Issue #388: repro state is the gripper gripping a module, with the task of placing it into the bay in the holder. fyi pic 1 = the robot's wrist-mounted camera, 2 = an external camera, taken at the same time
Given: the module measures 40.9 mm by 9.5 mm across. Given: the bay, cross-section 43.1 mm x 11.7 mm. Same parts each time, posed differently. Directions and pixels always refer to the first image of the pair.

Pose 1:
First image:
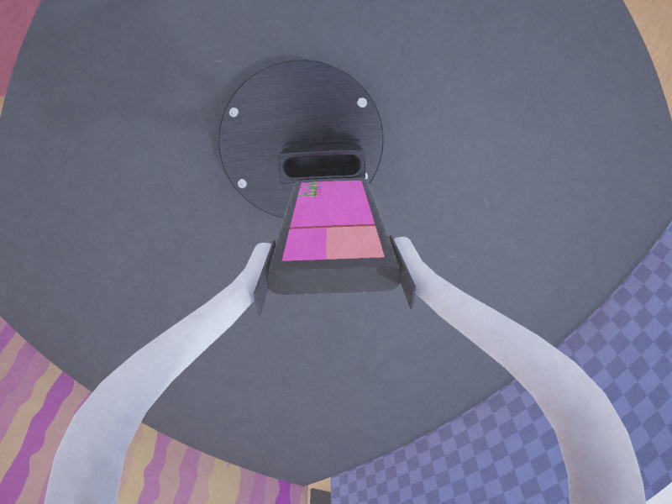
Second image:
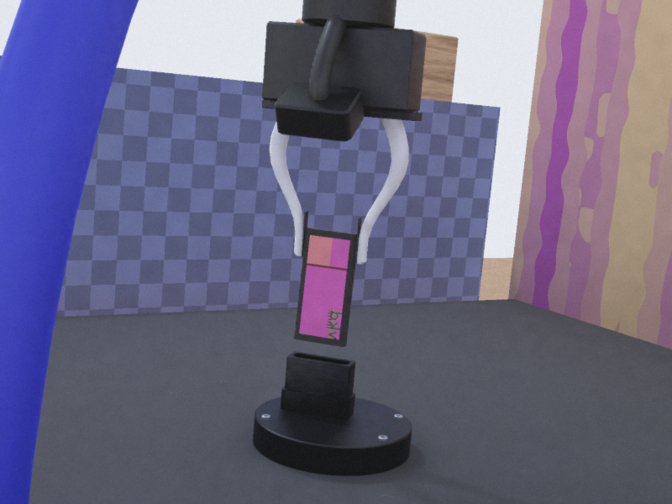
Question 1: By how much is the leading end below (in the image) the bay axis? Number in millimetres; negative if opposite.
9.2

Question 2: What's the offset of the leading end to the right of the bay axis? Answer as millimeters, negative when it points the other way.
5.3

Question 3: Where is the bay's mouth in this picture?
[321, 166]

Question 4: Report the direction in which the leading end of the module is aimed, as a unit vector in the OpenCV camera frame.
[-0.01, -0.56, 0.83]

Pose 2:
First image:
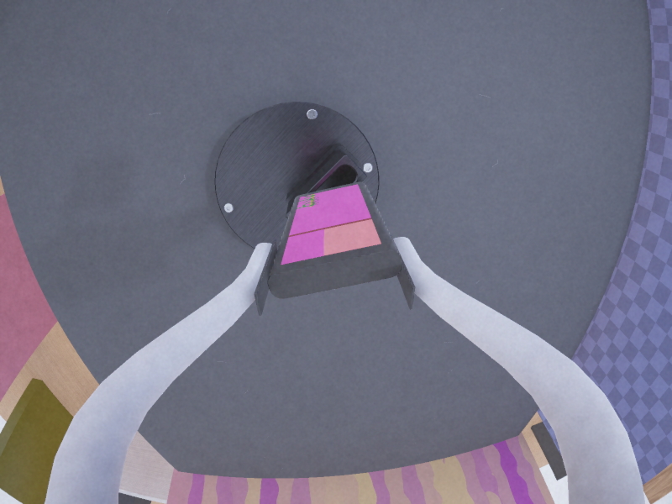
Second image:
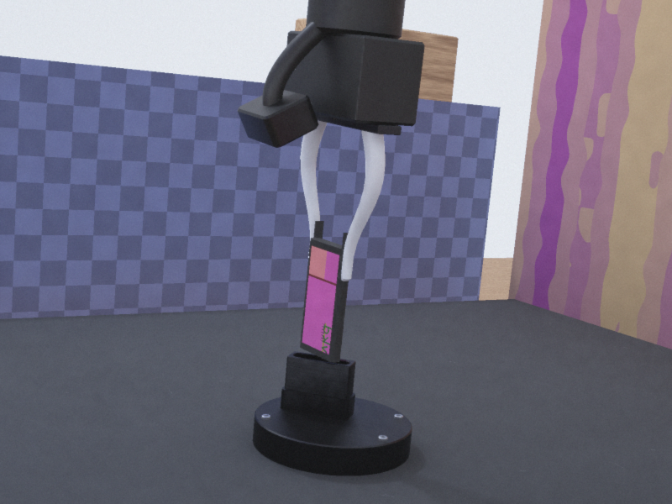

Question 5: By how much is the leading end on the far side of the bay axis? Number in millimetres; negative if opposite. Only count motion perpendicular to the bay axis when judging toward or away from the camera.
-0.2

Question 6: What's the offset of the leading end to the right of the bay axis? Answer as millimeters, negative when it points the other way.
2.7

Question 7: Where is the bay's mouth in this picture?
[325, 196]

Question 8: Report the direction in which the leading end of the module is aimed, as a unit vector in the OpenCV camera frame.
[-0.02, -0.48, 0.88]

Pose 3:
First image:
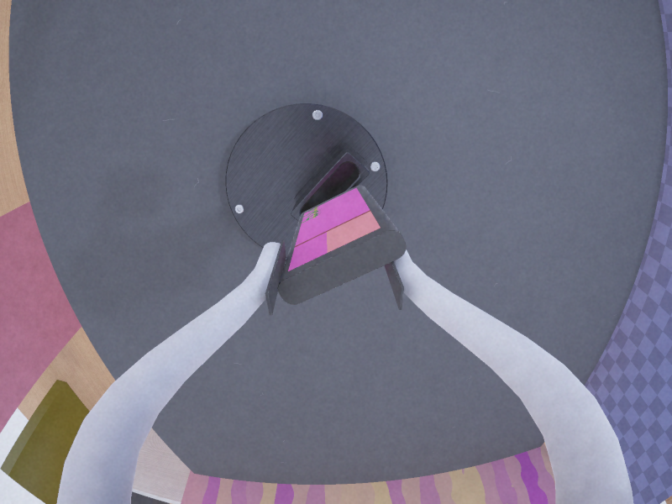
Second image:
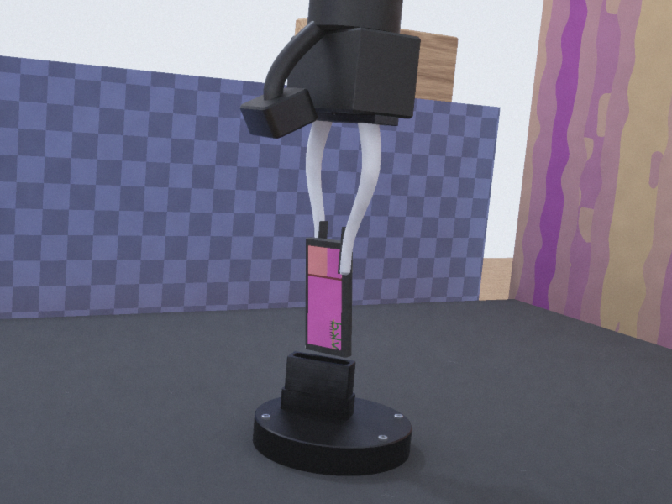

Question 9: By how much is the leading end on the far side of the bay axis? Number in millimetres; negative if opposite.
6.1

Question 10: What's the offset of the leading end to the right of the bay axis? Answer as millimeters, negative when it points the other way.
2.8

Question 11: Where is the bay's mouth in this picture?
[329, 193]

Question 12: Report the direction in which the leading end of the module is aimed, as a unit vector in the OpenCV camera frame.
[-0.02, -0.40, 0.92]

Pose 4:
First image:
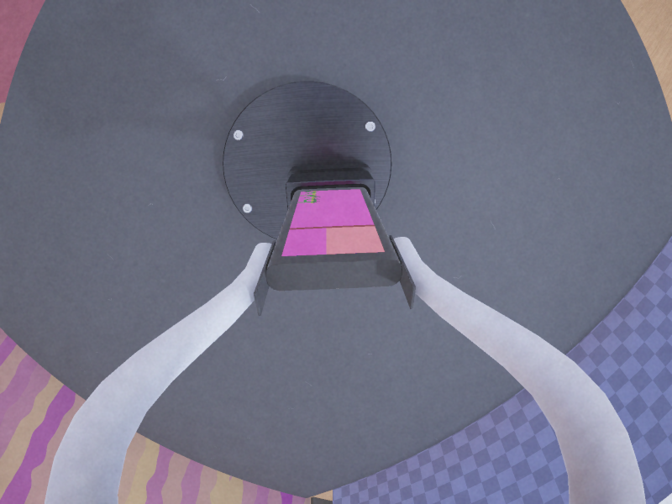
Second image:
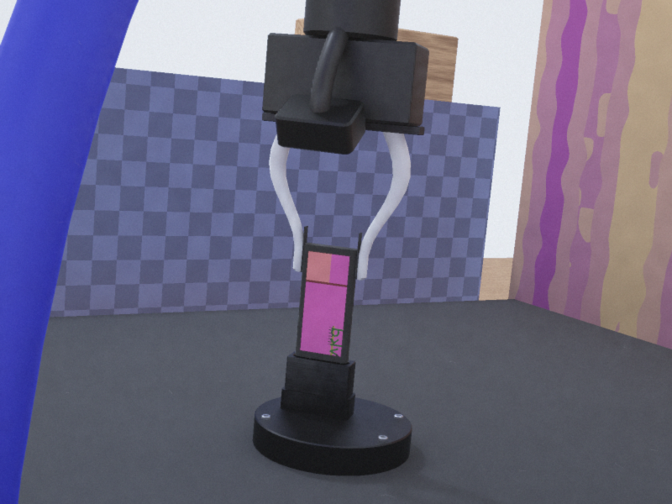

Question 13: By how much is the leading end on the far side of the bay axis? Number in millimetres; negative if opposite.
0.0

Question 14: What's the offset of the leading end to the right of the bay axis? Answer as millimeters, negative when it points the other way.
0.0

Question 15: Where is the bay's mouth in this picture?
[330, 196]

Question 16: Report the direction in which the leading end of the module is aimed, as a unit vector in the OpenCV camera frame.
[-0.02, -0.48, 0.88]
